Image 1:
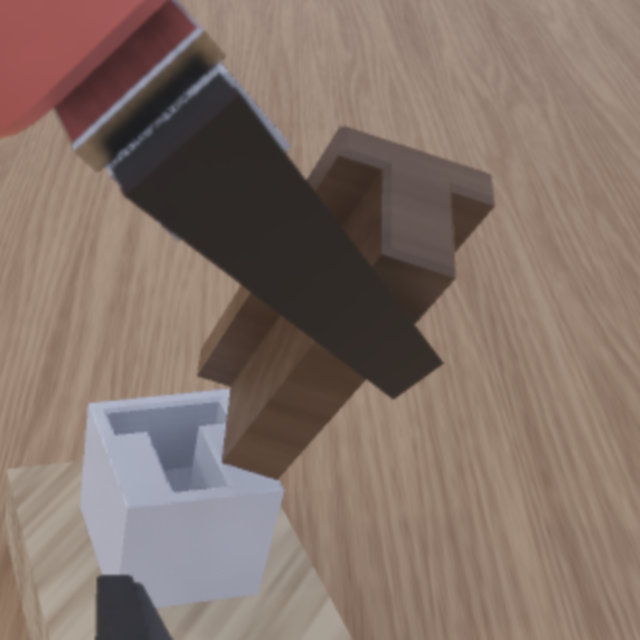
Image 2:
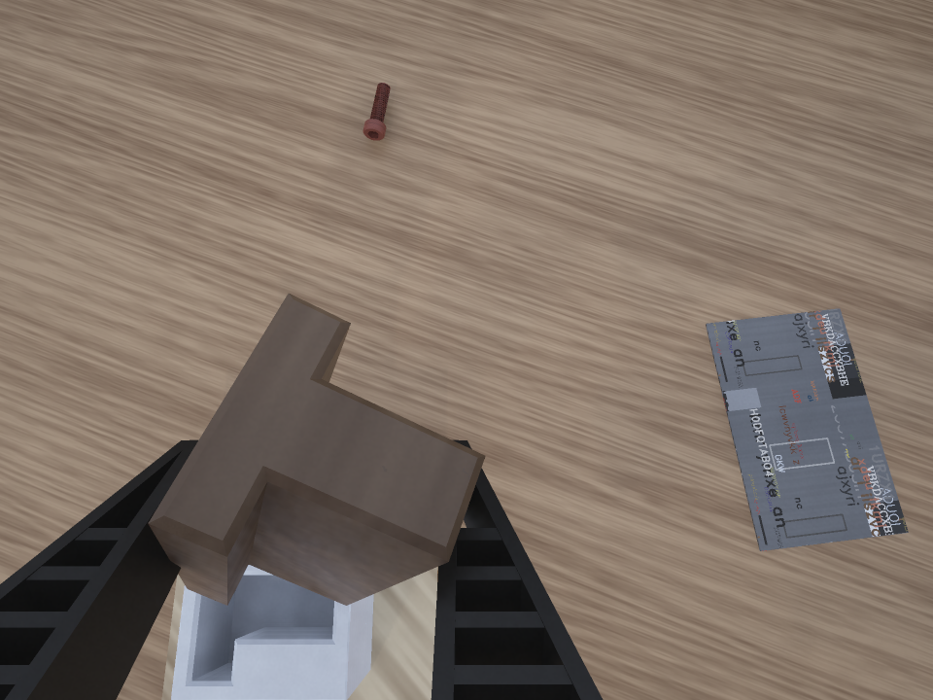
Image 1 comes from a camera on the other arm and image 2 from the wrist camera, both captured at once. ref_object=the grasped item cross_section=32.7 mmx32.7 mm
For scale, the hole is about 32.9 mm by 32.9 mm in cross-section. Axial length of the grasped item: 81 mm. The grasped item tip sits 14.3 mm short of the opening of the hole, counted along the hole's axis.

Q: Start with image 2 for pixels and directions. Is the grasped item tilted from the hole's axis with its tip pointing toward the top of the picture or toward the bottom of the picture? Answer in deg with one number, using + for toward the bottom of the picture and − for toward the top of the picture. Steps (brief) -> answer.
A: Tip at (293, 546)
50 mm back along its center line: (320, 502)
If it were straight, that would be at (210, 547)
The difference has a component of 46.1 px toward the top of the picture
At about 6.55 px/mm, that's 46.1 / 6.55 = 7.0 mm
Its back end leans asin(7.0 / 50) = 8° that way, so its tip points toward the bottom of the picture
Answer: +8

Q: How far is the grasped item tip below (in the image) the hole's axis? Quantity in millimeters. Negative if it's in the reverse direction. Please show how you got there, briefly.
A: Tip at (293, 546), hole at (265, 607)
Gap along the axis ≈ 14.3 mm
Pushed straight in, it lands at (308, 546)
Its miss has a component of 60.3 px toward the top of the picture
Scale that way ≈ 4.3 px/mm
Offset = 60.3 / 4.3 = 14.0 mm
Answer: -14.0

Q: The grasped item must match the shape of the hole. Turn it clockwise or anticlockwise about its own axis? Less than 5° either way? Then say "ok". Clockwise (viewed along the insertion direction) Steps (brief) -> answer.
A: Across its tip, its midline runs from (231, 520) to (353, 572)
Matched to the hole, that would run from (223, 545) to (359, 548)
So it's rolled about 21° clockwise
Answer: anticlockwise

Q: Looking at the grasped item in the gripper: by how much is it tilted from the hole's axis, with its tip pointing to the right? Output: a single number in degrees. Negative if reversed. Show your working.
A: Tip at (293, 546)
50 mm back along its center line: (320, 502)
If it were straight, that would be at (210, 547)
The difference has a component of 99.9 px to the right
At about 6.3 px/mm, that's 99.9 / 6.3 = 15.9 mm
Its back end leans asin(15.9 / 50) = 19° that way, so its tip points to the left
Answer: -19
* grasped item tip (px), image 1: (252, 420)
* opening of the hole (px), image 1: (181, 443)
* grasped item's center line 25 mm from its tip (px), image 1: (294, 365)
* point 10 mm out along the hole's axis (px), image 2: (252, 610)
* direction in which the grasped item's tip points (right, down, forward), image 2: [-0.32, 0.41, 0.86]
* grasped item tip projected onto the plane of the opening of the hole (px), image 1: (243, 461)
